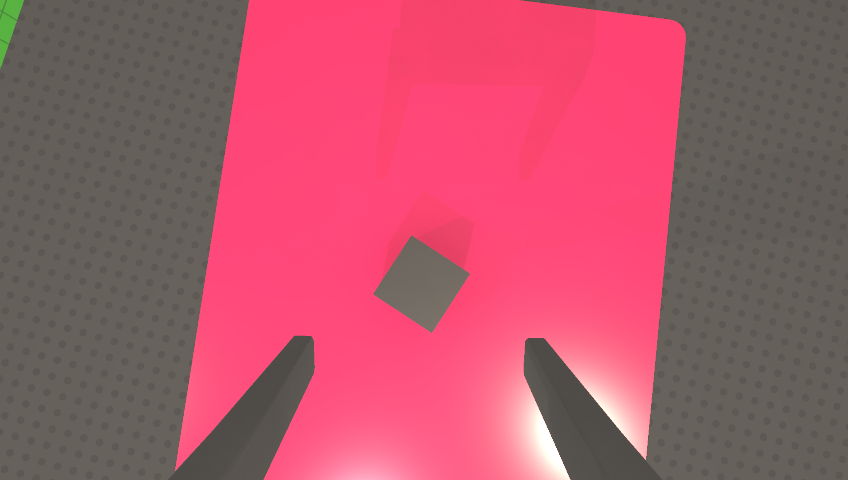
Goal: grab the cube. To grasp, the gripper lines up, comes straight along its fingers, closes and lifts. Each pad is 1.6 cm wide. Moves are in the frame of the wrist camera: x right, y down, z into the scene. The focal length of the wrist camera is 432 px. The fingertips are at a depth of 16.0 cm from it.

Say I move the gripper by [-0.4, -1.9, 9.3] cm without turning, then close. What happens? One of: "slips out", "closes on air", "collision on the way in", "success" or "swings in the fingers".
success

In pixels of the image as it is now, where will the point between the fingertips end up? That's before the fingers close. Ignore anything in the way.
[414, 280]

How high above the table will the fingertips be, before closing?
2.5 cm
